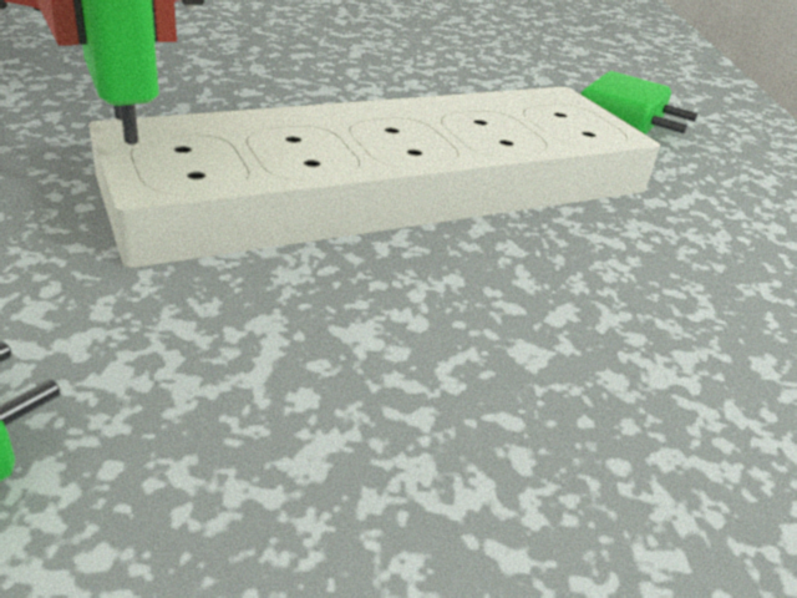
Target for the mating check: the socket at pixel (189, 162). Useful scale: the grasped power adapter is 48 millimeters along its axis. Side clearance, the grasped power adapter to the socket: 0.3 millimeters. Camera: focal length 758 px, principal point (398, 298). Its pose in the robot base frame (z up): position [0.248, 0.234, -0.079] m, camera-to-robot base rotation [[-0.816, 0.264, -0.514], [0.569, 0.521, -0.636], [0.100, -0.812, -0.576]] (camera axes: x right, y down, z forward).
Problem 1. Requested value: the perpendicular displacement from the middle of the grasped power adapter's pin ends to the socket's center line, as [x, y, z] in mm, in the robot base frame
[-13.9, 14.9, 0.0]
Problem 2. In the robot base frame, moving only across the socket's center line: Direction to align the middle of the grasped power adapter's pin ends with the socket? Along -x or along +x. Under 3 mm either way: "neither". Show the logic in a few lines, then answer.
Move right ≈ 18.0 mm, along [-0.95, 0.32, 0.00]
Move to the far side ≈ -9.7 mm, along [-0.32, -0.95, 0.00]
x: 18.0 × -0.95 + -9.7 × -0.32 = -14.0 mm
=> -x
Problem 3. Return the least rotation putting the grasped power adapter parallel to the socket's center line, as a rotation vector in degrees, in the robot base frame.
[0, 0, 0]
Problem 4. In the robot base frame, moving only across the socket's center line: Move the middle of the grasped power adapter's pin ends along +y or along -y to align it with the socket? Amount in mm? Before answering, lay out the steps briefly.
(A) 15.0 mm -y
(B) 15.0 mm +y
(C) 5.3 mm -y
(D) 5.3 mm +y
Move right ≈ 18.0 mm, along [-0.95, 0.32, 0.00]
Move to the far side ≈ -9.7 mm, along [-0.32, -0.95, 0.00]
y: 18.0 × 0.32 + -9.7 × -0.95 = 15.0 mm
=> B
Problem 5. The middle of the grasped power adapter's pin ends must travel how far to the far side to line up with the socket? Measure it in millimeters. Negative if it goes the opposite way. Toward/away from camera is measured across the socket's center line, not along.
-9.7
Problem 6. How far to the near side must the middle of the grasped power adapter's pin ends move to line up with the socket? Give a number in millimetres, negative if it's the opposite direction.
9.7
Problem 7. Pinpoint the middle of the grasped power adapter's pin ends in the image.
(126, 130)
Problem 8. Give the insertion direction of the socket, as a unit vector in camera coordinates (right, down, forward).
[-0.10, 0.81, 0.58]
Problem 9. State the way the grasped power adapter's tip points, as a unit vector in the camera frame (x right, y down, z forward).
[-0.10, 0.81, 0.58]
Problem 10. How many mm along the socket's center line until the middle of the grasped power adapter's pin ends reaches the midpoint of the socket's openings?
6.9 mm
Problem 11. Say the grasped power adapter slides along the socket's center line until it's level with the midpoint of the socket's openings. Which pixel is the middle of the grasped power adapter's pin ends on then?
(129, 150)
